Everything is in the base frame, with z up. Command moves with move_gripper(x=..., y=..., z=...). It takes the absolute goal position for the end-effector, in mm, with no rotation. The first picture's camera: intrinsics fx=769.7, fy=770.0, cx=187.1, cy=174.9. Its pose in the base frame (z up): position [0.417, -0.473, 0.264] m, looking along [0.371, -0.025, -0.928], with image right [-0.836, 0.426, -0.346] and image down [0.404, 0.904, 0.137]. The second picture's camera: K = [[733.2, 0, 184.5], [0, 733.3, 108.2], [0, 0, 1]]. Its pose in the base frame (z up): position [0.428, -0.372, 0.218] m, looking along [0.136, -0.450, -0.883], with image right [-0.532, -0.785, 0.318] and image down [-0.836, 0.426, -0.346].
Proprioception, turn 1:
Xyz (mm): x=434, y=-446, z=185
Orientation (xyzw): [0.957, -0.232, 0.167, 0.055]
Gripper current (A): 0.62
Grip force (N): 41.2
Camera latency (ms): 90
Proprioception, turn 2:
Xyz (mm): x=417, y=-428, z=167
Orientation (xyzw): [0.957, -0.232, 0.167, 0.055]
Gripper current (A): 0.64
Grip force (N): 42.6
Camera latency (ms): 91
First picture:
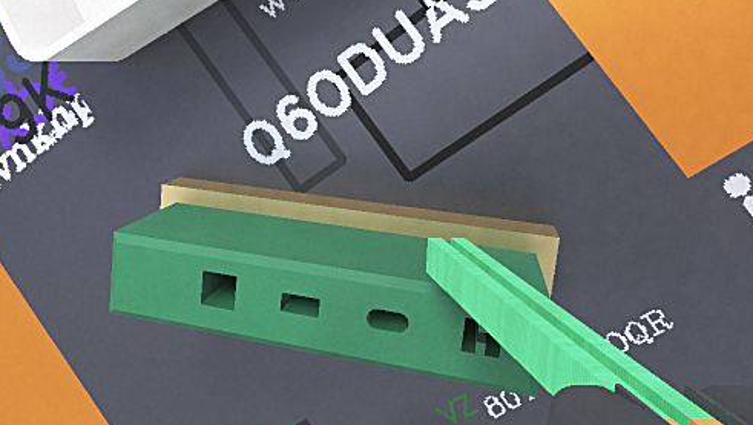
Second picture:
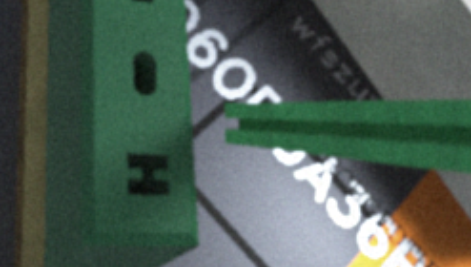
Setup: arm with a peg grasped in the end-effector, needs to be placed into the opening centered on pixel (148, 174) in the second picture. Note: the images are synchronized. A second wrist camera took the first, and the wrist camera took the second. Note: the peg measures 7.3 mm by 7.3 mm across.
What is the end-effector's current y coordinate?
-428 mm
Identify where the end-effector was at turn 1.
x=434, y=-446, z=185
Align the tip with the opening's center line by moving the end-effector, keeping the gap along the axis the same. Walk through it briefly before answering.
Now at x=417, y=-428, z=167
Move by x=1, y=20, z=0
x: 417 + 1 = 418
y: -428 + 20 = -408
z: 167 + 0 = 167
=> move_gripper(x=418, y=-408, z=167)
